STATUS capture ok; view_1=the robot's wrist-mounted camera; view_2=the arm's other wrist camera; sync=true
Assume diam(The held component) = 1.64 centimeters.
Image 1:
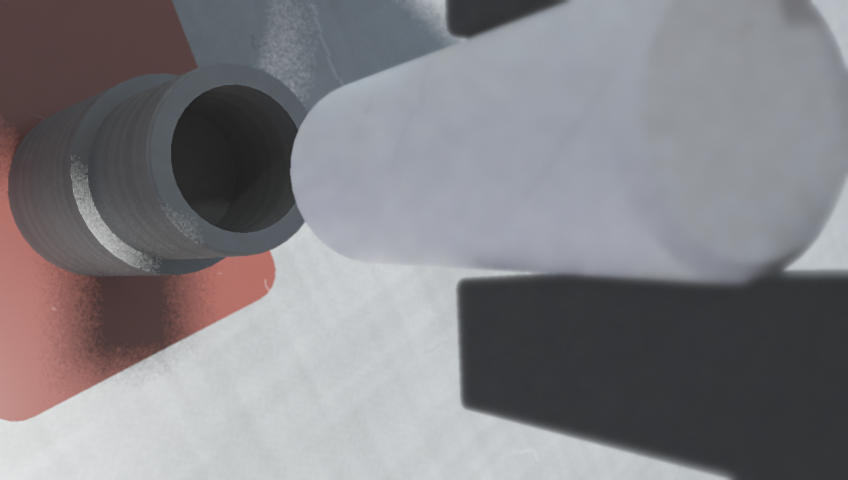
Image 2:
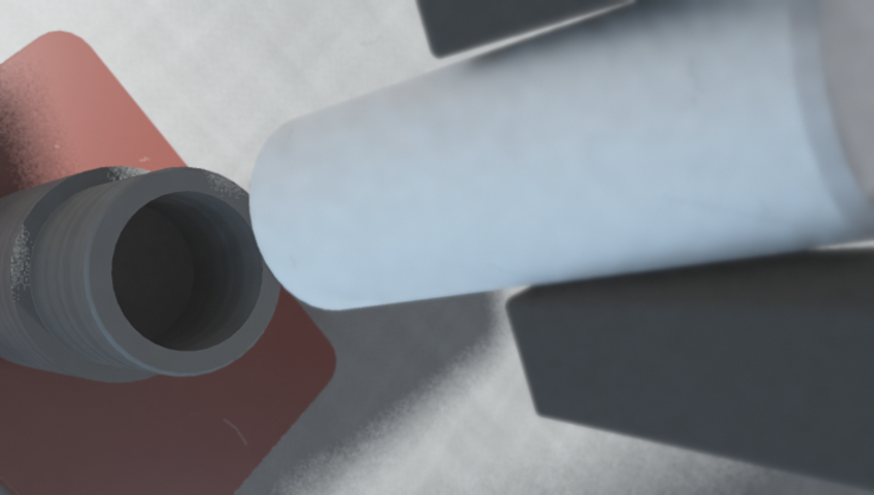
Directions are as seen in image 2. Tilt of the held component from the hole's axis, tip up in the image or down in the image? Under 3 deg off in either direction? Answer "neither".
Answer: Down
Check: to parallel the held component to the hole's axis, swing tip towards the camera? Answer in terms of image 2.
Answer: No
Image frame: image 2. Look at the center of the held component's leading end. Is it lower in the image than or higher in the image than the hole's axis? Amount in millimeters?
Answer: Higher, 4.3 mm
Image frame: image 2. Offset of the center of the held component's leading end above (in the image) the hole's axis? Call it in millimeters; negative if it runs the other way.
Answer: 4.3
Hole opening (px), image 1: [241, 158]
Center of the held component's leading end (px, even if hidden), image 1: [372, 173]
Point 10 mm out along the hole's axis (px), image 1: [285, 148]
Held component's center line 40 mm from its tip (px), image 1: [690, 125]
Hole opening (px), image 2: [191, 270]
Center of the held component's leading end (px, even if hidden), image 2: [321, 213]
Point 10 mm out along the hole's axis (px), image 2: [234, 269]
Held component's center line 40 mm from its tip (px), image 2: [791, 103]
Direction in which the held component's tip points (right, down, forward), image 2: [-0.74, 0.13, 0.66]
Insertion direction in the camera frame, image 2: [-0.62, 0.04, 0.78]
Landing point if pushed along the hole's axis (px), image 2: [186, 230]
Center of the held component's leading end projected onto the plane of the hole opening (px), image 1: [234, 195]
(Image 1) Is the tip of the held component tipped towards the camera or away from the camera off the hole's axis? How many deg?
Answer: Away, 11 deg
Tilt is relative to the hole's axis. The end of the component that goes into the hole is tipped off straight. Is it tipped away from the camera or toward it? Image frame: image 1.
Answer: away
